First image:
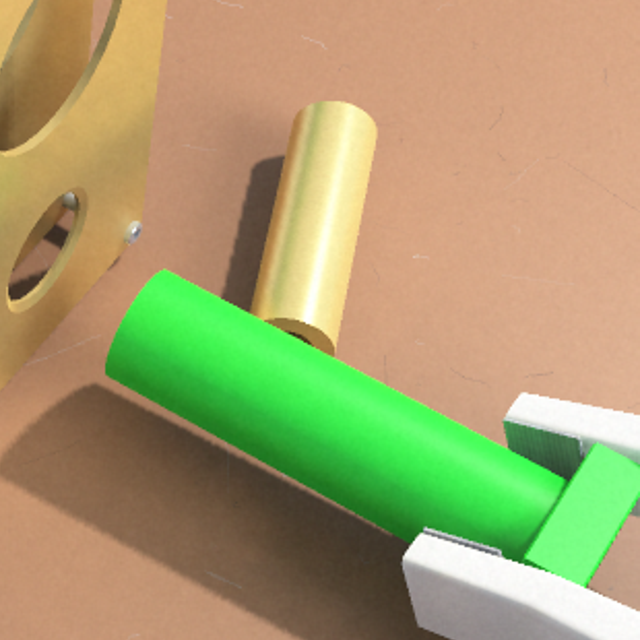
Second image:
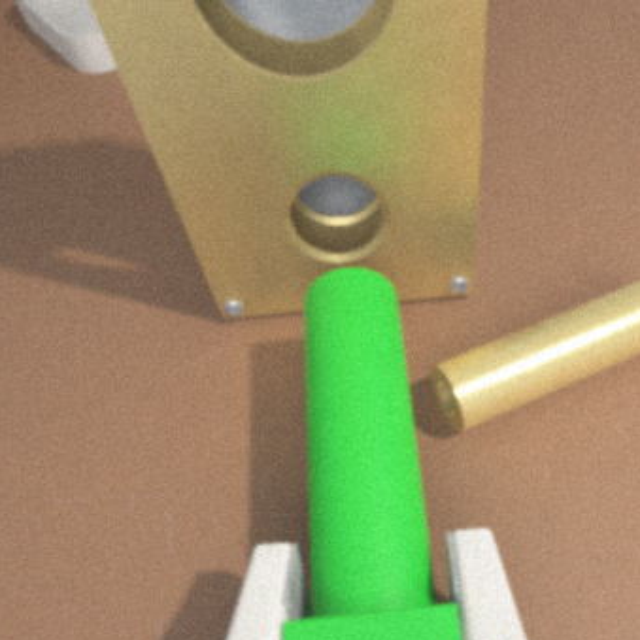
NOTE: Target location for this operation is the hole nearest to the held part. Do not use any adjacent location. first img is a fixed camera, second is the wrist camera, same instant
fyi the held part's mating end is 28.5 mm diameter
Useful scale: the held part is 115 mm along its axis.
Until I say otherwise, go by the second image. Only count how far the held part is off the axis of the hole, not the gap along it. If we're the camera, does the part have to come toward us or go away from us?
toward us
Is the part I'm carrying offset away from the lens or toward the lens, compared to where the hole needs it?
It's offset away from the lens.
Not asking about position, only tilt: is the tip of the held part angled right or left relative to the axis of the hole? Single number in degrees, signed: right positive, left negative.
-2.3
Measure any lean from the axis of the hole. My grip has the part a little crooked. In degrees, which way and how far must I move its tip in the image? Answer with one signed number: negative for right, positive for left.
-2.3°
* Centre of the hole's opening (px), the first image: (47, 250)
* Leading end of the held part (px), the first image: (137, 323)
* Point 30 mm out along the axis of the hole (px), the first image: (156, 310)
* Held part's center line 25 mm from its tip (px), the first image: (230, 373)
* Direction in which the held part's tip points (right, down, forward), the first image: [-0.81, -0.48, 0.35]
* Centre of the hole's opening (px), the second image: (336, 220)
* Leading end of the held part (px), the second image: (350, 303)
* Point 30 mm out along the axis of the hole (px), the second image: (337, 287)
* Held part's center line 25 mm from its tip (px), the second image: (355, 367)
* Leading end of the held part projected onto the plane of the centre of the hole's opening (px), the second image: (349, 250)
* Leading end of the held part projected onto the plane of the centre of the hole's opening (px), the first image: (51, 275)
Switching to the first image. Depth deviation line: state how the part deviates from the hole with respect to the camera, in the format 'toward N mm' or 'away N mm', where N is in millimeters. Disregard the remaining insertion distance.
away 11.4 mm
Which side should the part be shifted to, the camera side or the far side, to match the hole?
The camera side, 11.4 mm.
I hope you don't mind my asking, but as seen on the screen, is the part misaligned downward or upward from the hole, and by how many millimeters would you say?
Downward, 4.7 mm
